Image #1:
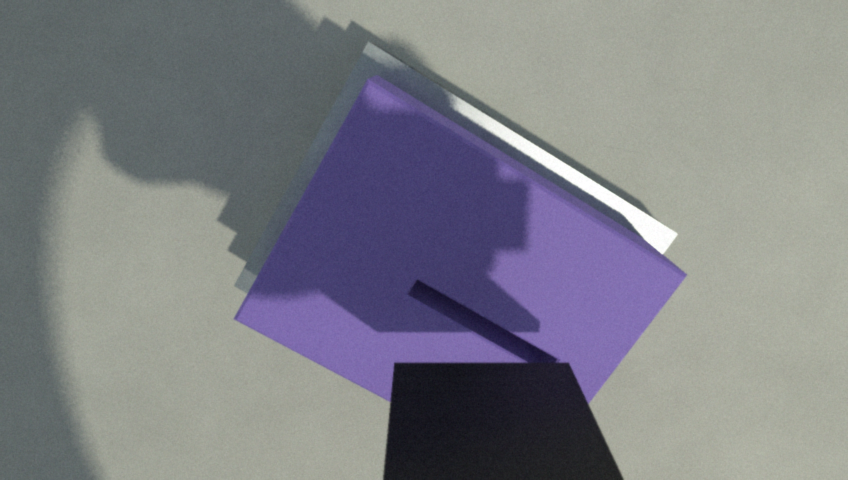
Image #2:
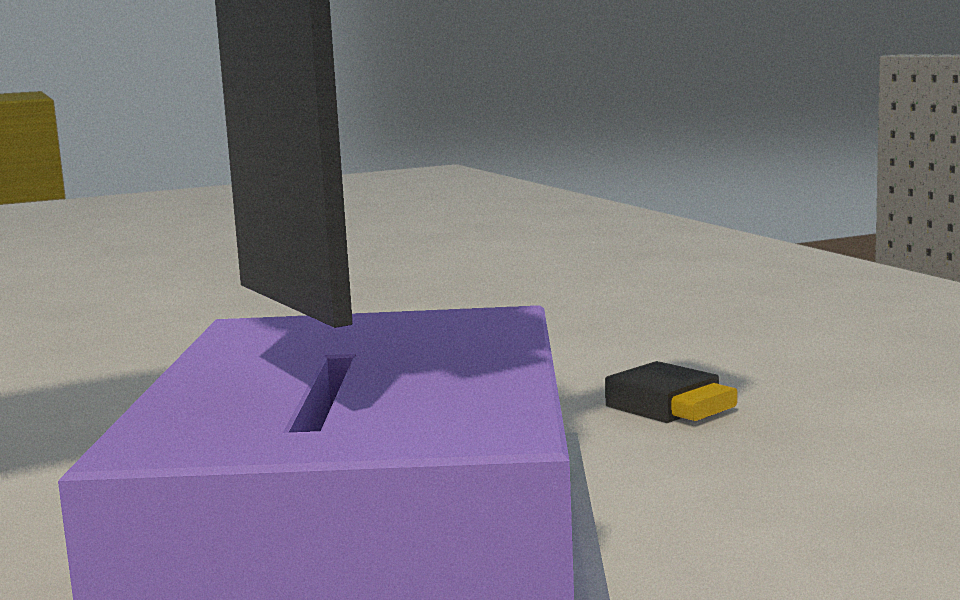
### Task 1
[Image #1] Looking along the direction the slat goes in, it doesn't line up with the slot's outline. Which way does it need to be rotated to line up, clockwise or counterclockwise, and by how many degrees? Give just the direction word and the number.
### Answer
clockwise 31
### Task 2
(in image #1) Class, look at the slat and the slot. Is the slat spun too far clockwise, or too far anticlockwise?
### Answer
anticlockwise
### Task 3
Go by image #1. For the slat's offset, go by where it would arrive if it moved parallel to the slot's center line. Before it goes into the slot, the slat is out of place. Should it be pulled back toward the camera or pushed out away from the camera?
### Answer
Pulled back
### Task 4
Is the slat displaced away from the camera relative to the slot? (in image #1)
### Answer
Yes
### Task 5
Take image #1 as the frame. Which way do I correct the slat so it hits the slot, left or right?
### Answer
right
